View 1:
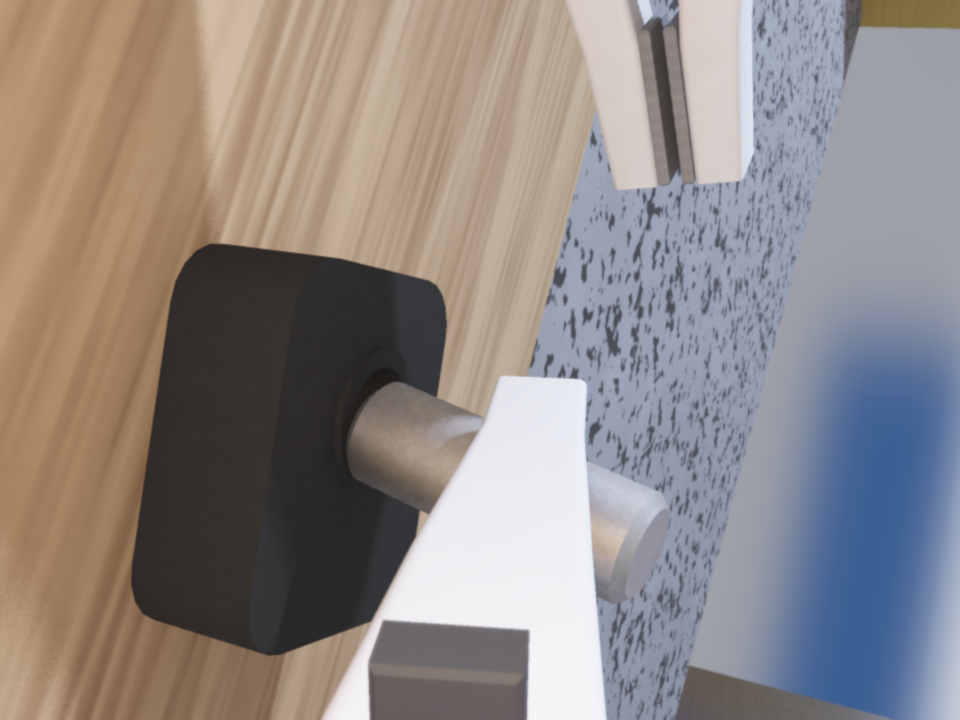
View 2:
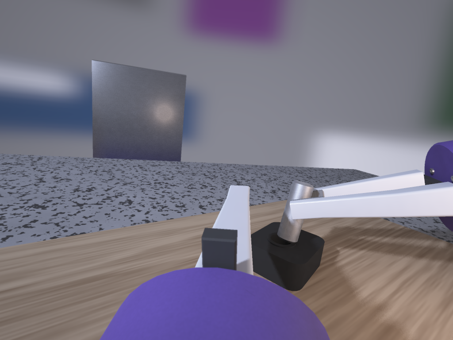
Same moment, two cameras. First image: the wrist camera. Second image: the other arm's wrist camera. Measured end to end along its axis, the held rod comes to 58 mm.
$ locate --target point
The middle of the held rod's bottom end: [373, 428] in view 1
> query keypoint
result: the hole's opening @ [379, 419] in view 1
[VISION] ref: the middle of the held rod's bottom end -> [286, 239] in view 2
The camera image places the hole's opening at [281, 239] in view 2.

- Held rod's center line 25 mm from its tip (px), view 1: [482, 477]
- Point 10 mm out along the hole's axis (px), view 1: [424, 427]
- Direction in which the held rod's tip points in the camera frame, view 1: [-0.84, -0.33, 0.44]
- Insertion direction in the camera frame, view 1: [-0.90, -0.15, 0.40]
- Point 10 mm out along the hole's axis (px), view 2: [282, 230]
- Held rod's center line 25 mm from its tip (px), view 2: [293, 215]
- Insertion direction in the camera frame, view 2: [-0.11, 0.97, 0.21]
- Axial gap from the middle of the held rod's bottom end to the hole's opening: 1.8 mm
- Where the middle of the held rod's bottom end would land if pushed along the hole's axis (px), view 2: [286, 240]
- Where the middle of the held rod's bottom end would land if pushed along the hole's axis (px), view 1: [365, 426]
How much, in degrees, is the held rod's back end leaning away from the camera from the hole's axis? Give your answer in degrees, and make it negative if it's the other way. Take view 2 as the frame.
10
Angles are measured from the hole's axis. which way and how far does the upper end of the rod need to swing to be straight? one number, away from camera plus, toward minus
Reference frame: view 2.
-10°
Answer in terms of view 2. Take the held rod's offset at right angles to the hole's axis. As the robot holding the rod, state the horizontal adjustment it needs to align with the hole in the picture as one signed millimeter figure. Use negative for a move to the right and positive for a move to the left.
+5.1 mm
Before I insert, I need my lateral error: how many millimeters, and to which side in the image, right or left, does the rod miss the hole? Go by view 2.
5.1 mm, right
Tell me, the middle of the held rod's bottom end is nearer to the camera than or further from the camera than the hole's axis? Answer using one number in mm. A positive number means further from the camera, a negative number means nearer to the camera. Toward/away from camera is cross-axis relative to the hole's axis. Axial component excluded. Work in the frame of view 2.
-0.5
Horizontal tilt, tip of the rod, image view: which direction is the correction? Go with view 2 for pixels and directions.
Right
